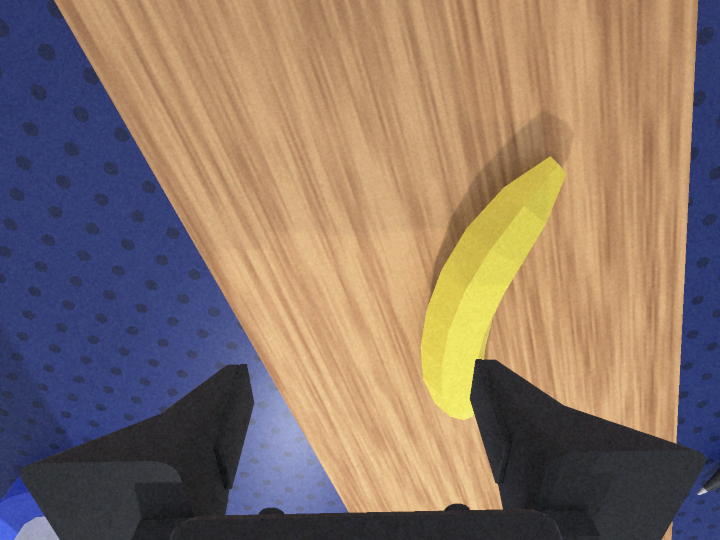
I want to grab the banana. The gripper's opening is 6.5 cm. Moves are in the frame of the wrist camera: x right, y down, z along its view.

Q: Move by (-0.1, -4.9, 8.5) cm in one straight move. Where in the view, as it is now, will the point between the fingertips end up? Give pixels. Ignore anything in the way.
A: (358, 237)

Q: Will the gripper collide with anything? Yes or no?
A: Yes

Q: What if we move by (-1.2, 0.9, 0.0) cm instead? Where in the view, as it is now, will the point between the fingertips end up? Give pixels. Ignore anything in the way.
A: (319, 412)

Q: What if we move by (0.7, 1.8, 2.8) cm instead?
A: (380, 410)

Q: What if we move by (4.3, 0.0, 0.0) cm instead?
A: (509, 381)

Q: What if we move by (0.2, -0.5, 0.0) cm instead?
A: (369, 363)

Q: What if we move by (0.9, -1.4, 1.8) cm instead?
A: (388, 324)

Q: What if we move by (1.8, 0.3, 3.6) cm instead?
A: (408, 365)

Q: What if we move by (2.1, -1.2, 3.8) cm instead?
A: (416, 323)

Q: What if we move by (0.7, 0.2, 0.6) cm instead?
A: (384, 383)
